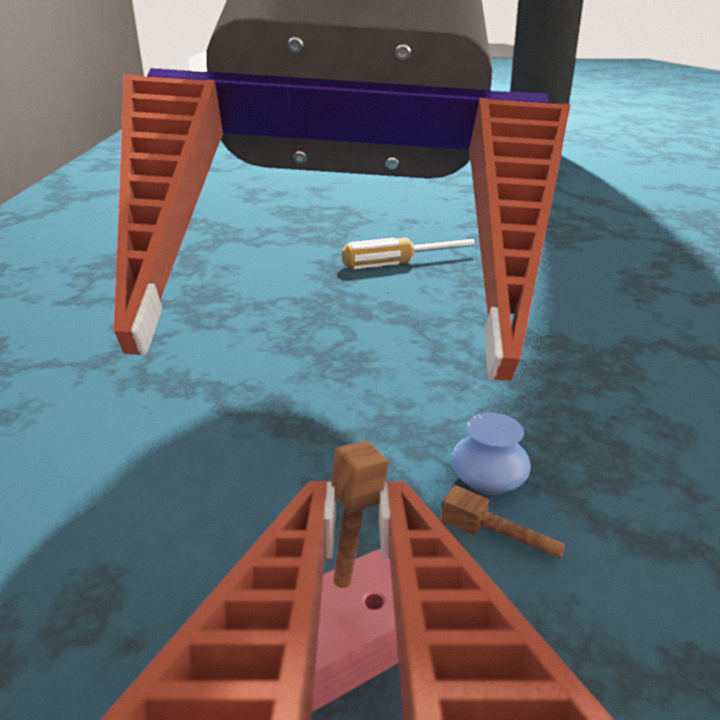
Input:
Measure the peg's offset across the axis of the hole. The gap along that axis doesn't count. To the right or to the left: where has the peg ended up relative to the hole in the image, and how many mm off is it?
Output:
To the left, 7.3 mm
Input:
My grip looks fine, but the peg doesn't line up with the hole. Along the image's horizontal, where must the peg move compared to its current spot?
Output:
To the right of it.
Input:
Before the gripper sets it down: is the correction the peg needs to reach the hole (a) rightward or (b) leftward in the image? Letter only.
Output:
a
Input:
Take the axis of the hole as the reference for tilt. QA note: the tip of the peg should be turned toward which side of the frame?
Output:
Right
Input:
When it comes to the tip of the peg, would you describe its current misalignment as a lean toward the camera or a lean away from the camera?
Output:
Toward
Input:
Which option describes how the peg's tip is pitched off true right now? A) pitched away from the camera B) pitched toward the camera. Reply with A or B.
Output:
B
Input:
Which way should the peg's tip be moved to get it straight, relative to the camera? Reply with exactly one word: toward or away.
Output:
away
